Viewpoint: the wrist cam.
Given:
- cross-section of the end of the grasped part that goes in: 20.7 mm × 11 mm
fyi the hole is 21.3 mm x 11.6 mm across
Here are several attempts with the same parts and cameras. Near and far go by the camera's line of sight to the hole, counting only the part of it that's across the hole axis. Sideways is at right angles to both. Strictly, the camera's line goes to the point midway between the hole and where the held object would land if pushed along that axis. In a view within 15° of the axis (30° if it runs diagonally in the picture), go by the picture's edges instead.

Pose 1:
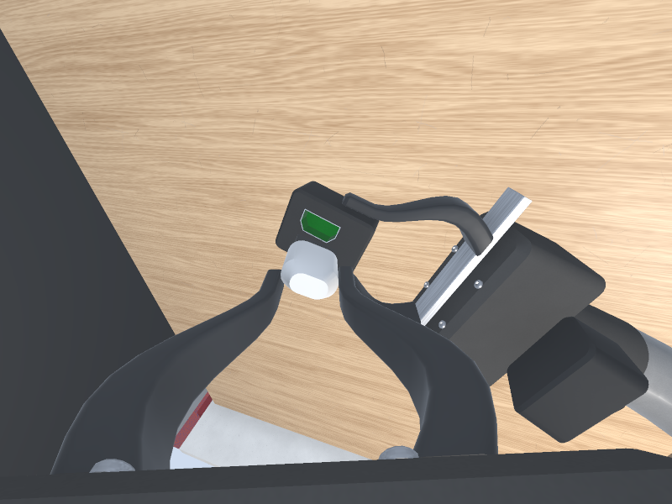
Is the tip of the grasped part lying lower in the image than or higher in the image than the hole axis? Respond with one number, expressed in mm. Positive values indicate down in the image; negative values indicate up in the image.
+5.6
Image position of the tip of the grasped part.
(313, 251)
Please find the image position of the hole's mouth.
(318, 227)
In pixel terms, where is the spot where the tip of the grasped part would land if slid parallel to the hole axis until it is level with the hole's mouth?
(324, 237)

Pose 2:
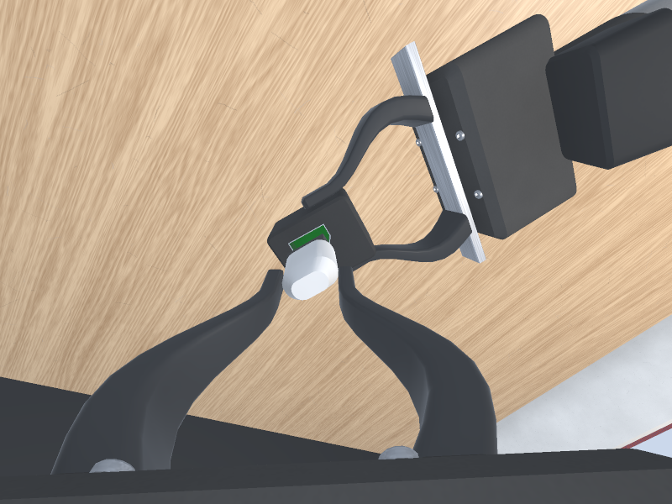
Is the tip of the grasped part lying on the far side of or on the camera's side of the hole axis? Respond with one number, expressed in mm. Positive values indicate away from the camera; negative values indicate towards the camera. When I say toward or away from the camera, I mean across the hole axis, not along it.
0.0
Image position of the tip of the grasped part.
(310, 252)
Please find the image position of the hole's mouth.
(311, 243)
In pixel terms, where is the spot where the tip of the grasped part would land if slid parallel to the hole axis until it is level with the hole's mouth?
(311, 243)

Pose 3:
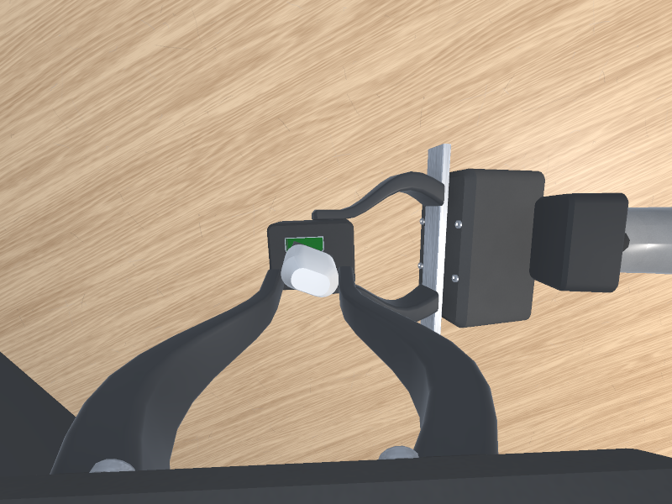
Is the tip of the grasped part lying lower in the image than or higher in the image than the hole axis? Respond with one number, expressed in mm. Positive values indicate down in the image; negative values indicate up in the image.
+1.9
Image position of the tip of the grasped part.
(309, 257)
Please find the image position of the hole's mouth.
(304, 248)
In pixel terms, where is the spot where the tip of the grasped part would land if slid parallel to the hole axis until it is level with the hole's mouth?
(312, 251)

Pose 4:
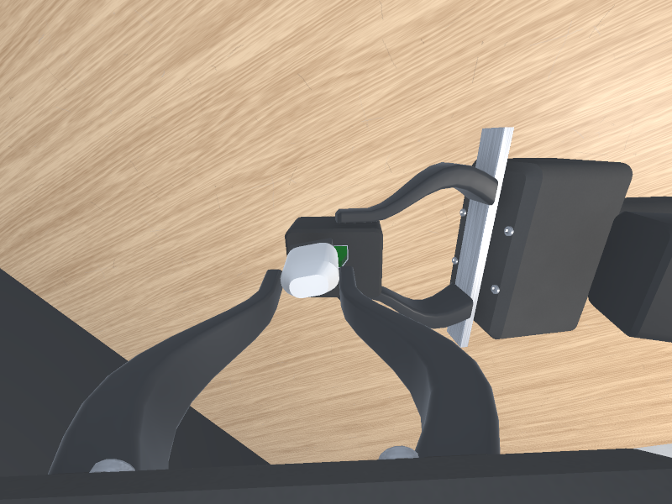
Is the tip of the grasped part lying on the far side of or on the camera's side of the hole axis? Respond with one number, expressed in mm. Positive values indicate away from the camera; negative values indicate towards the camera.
-2.3
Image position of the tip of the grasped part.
(313, 251)
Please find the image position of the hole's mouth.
(326, 256)
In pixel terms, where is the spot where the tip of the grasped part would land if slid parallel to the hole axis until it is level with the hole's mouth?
(314, 248)

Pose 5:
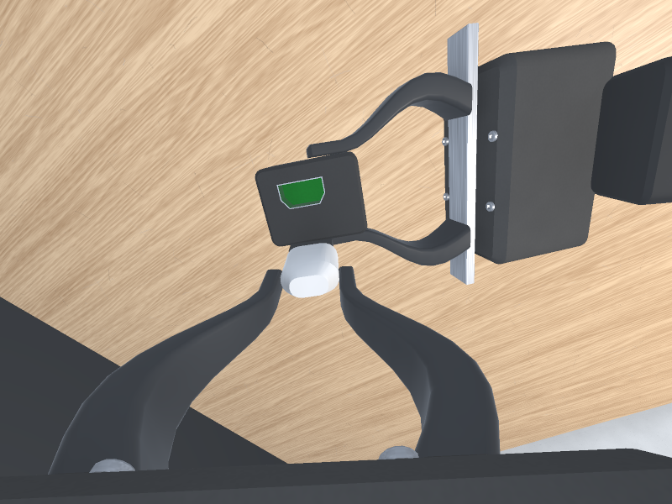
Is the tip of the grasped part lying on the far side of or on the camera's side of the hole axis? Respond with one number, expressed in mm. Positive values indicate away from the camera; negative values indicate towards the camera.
+21.7
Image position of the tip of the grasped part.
(313, 251)
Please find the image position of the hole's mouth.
(302, 193)
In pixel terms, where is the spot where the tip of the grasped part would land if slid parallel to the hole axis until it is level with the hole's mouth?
(314, 247)

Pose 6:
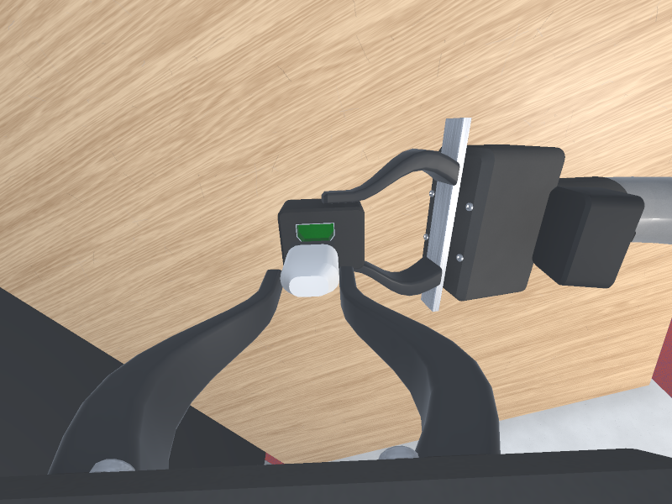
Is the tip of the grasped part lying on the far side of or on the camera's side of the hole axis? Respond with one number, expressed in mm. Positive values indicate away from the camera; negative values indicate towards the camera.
0.0
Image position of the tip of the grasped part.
(313, 251)
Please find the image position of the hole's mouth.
(315, 233)
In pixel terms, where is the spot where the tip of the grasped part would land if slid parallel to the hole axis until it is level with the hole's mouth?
(315, 233)

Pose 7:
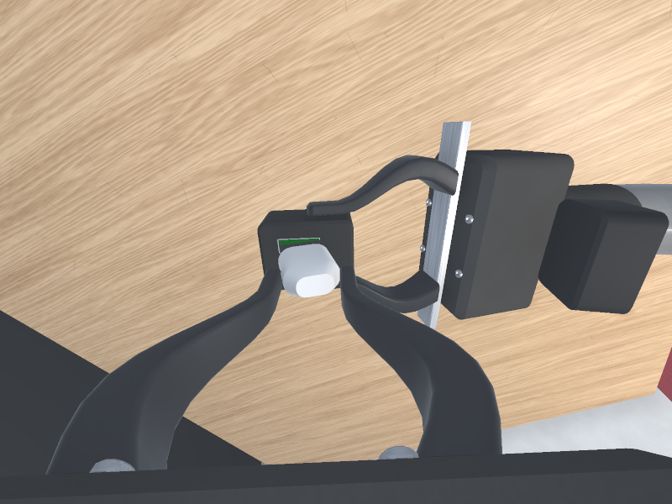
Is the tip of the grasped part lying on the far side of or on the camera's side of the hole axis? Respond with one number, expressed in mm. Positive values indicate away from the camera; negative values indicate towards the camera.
-2.4
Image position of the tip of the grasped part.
(301, 252)
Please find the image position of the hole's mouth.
(299, 249)
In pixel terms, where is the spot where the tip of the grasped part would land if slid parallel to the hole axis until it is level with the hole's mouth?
(302, 245)

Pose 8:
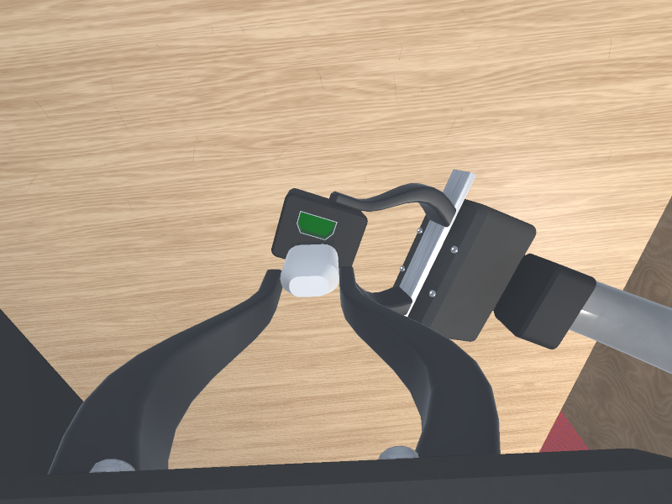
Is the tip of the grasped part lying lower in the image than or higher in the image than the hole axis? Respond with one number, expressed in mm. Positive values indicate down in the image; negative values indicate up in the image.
+6.2
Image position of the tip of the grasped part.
(313, 251)
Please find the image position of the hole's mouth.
(315, 226)
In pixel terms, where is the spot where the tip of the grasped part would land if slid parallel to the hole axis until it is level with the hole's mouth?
(313, 237)
